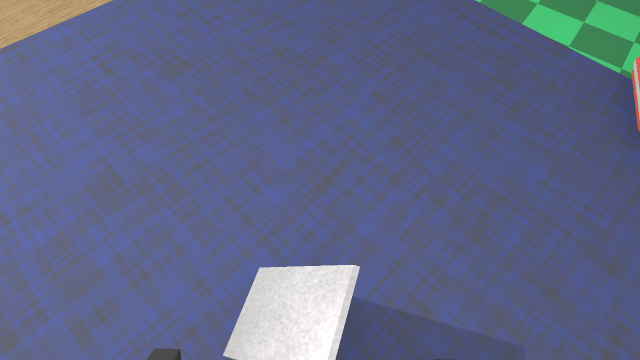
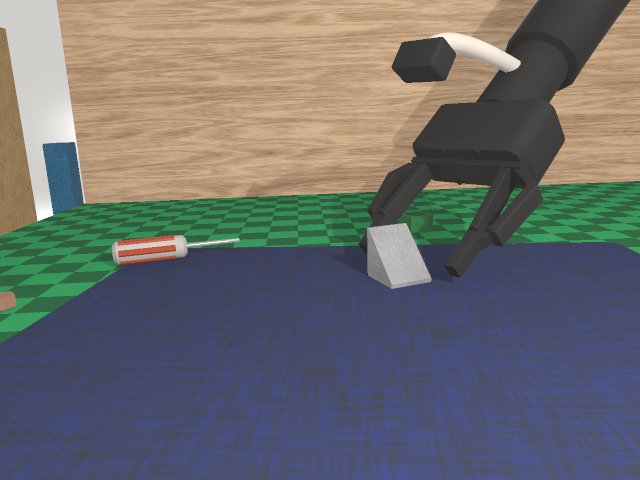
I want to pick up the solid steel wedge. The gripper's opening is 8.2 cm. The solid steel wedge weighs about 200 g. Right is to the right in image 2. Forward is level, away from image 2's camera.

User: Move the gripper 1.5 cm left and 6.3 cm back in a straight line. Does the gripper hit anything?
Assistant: Yes
